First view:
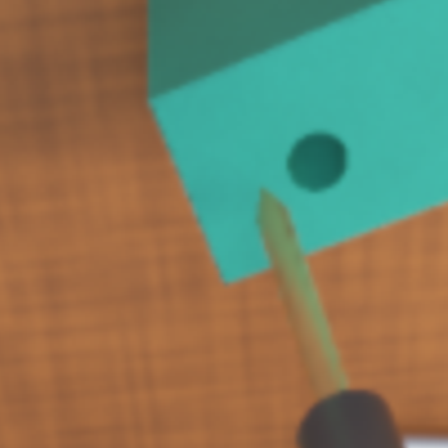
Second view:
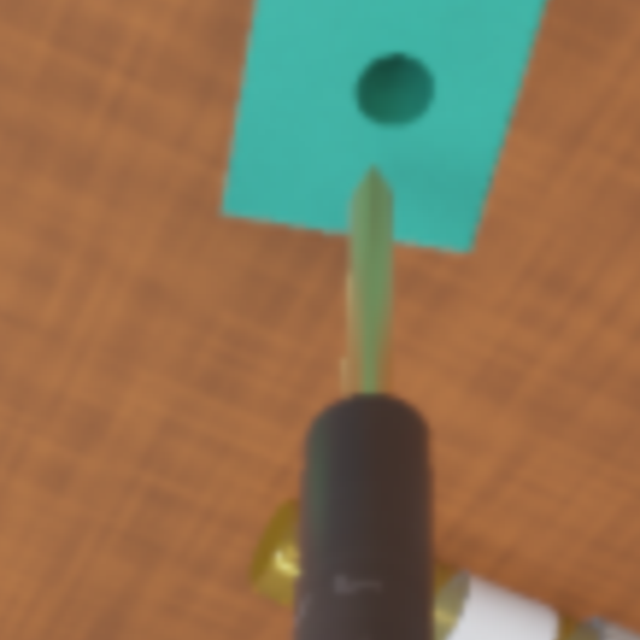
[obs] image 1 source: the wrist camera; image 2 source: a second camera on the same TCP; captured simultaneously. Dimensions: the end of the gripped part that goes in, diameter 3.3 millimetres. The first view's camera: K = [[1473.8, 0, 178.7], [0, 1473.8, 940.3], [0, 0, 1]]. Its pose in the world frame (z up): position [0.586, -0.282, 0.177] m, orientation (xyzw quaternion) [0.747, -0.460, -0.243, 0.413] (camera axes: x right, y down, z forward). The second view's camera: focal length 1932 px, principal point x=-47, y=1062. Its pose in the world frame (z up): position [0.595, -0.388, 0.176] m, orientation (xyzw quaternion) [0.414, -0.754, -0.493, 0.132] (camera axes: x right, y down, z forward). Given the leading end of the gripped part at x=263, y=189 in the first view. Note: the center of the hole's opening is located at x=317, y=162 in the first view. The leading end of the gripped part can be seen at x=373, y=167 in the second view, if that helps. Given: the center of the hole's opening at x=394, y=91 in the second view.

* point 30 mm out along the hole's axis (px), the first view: x=341, y=353
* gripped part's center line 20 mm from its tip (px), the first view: x=305, y=313
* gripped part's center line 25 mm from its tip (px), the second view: x=369, y=350
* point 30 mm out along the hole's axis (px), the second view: x=351, y=357
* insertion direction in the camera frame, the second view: [0.21, -0.85, 0.48]
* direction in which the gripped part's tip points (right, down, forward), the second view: [0.14, -0.79, 0.59]
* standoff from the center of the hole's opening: 1 mm
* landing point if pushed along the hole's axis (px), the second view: x=374, y=156
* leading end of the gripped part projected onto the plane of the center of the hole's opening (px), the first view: x=262, y=181

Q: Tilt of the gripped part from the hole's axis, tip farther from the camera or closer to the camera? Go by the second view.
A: farther

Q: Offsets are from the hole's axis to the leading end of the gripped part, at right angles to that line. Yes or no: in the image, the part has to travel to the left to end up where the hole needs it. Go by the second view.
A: No

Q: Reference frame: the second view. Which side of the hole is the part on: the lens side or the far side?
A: the far side
